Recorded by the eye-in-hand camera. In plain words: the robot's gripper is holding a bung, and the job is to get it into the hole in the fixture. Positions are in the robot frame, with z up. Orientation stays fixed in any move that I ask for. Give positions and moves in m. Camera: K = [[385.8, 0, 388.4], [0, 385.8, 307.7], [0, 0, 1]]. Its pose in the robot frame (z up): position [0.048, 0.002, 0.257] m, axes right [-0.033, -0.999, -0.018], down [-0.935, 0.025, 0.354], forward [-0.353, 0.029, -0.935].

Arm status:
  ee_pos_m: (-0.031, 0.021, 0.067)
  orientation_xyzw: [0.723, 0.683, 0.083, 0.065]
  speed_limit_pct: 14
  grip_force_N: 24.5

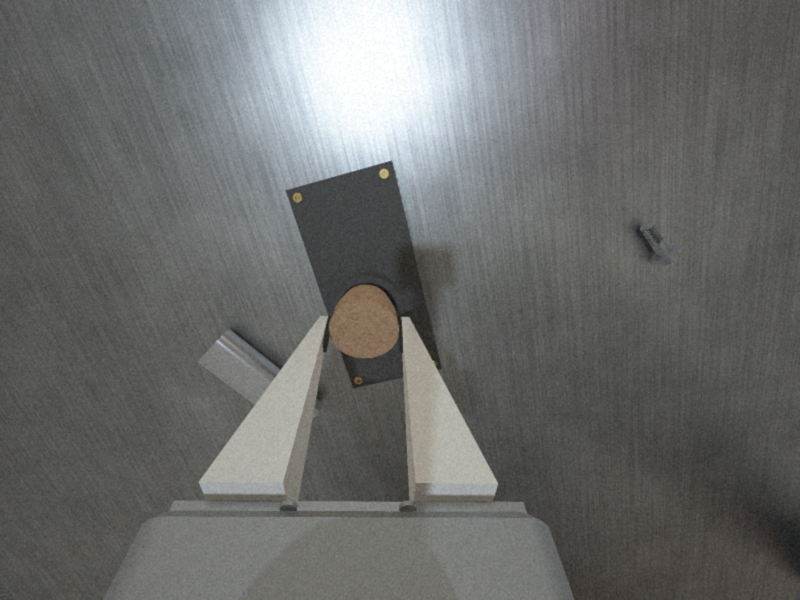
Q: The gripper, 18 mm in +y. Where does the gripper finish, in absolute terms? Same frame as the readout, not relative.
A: (-0.031, 0.039, 0.067)

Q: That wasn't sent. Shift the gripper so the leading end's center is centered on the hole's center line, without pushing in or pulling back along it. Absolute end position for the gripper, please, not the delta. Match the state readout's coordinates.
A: (-0.037, 0.021, 0.067)

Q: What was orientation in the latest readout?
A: [0.723, 0.683, 0.083, 0.065]
